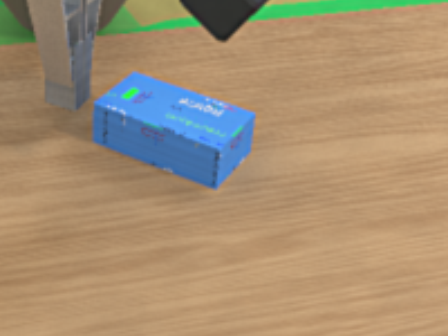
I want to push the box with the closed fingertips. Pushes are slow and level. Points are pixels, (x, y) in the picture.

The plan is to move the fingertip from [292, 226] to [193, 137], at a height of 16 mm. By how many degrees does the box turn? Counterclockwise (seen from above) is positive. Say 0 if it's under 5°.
0
